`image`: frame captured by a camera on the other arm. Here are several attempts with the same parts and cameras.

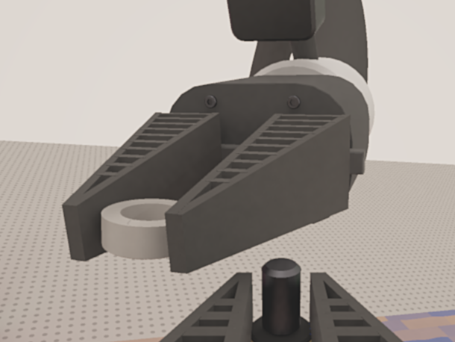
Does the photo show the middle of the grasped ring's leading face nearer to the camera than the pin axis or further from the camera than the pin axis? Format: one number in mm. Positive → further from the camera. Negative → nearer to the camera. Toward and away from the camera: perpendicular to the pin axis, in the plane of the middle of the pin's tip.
+8.2

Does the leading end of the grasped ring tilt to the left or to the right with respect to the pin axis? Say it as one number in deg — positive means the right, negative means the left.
-4

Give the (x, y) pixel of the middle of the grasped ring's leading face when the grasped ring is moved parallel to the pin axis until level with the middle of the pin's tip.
[152, 258]

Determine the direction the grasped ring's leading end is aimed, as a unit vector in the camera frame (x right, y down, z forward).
[-0.07, 0.97, 0.24]

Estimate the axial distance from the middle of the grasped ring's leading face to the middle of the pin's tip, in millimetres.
4.5

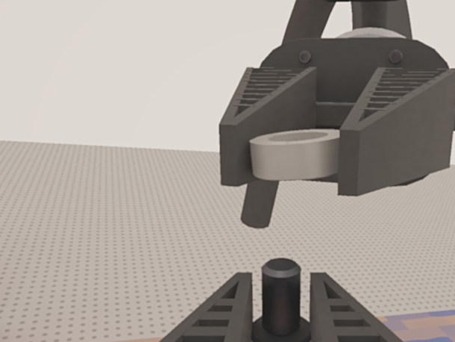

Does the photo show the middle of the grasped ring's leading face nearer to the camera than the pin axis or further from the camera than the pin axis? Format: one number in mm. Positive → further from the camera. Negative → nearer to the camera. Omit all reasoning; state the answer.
+3.0

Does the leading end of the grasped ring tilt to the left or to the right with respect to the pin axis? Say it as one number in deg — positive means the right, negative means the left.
+5

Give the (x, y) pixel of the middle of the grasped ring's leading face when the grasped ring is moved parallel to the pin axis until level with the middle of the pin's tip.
[299, 259]

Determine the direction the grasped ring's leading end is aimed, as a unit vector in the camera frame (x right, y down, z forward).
[0.09, 0.97, 0.24]

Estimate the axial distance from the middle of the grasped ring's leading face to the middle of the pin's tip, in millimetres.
23.2

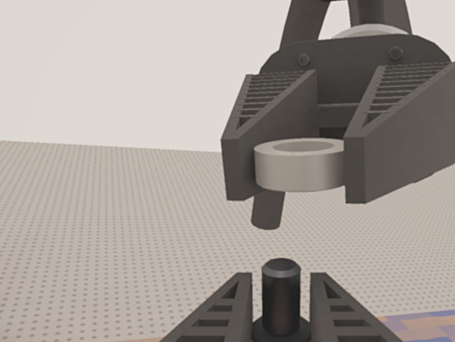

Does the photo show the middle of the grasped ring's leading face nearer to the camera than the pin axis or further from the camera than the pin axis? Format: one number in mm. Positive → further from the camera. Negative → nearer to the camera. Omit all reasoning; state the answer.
+0.8

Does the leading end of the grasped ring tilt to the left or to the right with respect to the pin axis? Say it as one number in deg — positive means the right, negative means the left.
+3

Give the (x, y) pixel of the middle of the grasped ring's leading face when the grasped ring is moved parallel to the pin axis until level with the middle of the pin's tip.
[303, 262]

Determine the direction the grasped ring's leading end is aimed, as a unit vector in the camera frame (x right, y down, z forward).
[0.04, 0.97, 0.25]

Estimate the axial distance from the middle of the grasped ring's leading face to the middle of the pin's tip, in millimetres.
21.3

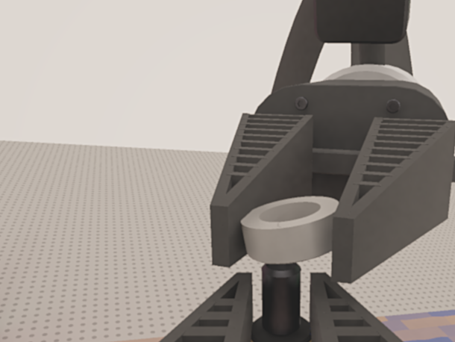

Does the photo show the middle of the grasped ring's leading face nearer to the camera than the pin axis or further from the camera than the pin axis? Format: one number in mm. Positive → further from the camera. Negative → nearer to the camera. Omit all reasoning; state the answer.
-4.8

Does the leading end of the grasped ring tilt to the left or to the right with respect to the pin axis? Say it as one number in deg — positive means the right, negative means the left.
+10

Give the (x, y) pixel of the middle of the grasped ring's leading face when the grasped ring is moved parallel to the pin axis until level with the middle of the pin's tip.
[295, 272]

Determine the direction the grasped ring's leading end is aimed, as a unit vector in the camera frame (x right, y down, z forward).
[0.18, 0.96, 0.22]

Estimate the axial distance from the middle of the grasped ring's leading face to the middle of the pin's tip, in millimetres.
7.4

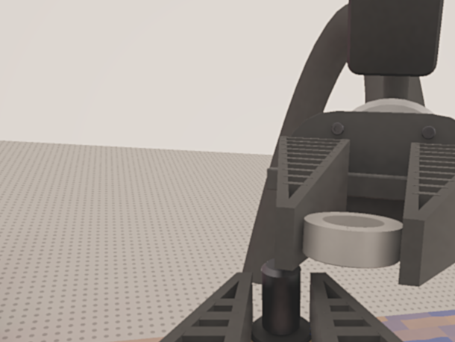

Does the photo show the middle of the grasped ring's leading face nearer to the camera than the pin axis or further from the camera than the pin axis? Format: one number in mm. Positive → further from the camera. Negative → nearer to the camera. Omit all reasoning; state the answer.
-3.1

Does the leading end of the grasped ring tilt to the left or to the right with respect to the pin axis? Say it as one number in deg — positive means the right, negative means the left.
-2

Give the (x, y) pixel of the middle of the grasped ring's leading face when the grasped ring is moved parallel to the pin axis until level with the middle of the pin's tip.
[350, 272]

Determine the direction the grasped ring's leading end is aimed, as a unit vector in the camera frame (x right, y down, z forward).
[-0.05, 0.99, 0.12]

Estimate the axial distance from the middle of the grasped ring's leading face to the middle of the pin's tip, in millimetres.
4.6

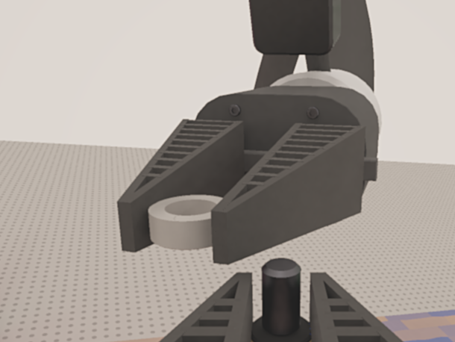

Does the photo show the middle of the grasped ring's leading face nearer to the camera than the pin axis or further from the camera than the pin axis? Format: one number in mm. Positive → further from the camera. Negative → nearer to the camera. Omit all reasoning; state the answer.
+18.9

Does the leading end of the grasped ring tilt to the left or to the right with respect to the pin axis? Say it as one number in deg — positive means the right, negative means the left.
0

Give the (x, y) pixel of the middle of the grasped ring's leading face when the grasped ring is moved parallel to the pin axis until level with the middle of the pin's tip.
[193, 238]

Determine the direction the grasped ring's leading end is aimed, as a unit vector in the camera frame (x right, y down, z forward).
[0.00, 0.96, 0.27]

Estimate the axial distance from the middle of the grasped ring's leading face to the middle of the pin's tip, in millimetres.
1.4

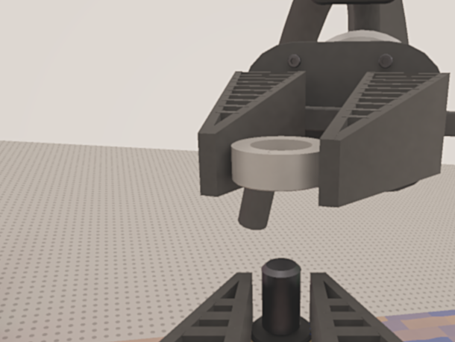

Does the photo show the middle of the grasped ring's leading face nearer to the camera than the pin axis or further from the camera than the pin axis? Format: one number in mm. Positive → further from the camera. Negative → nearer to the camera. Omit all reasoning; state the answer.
0.0

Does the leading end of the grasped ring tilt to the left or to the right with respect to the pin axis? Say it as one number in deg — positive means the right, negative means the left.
0

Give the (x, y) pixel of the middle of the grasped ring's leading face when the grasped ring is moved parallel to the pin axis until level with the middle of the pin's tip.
[281, 264]

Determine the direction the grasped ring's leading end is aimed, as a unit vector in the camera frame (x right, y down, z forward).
[0.00, 0.96, 0.27]

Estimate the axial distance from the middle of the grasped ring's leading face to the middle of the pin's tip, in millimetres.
21.8
